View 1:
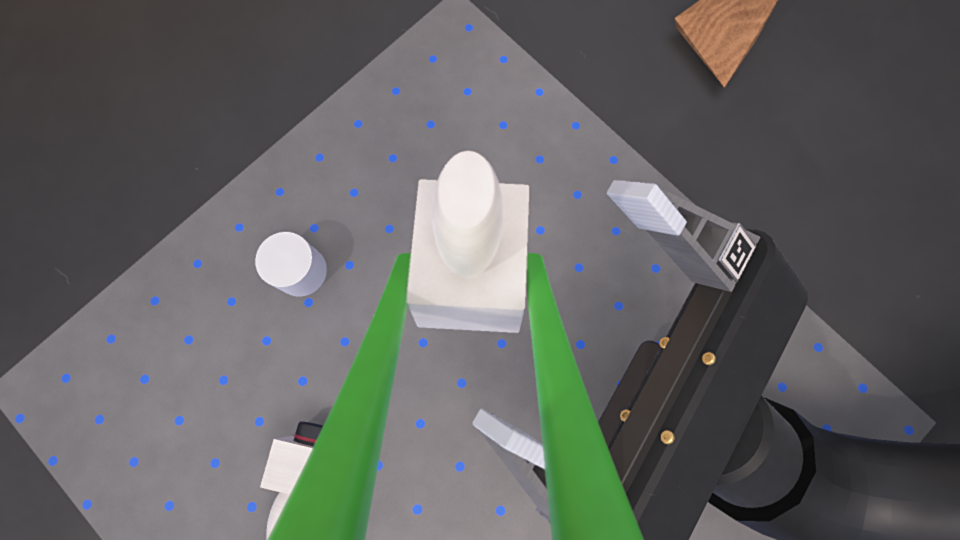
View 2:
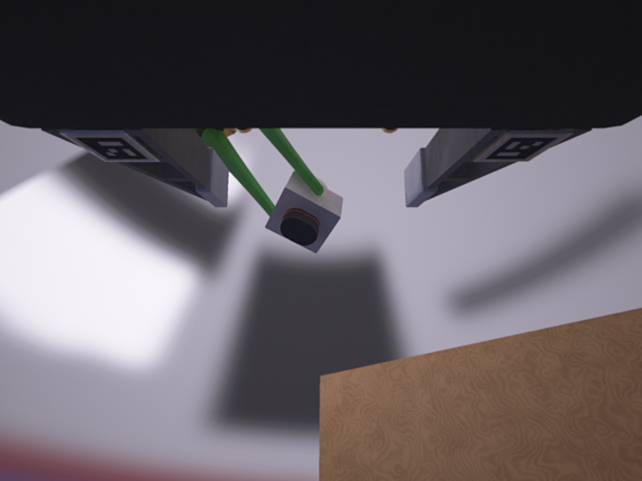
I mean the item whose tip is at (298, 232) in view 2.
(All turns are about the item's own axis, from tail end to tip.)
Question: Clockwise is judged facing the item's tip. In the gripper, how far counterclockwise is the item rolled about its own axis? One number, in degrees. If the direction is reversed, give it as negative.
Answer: 3
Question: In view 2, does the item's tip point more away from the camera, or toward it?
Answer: toward
